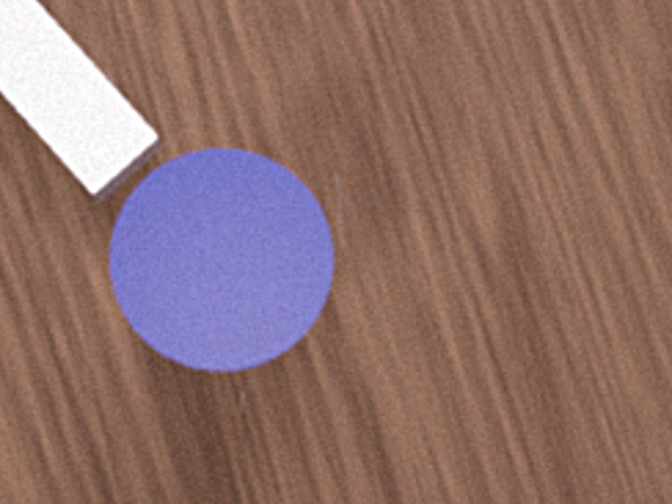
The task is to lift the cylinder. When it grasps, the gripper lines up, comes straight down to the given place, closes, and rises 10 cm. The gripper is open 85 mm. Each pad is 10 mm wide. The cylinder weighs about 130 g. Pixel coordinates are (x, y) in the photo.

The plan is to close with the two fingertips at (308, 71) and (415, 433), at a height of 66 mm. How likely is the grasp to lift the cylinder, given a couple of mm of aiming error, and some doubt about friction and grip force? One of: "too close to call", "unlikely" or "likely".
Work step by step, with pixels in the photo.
Way in: clear.
Between the pads: nothing. They close 4 mm to the side of it.
Answer: unlikely
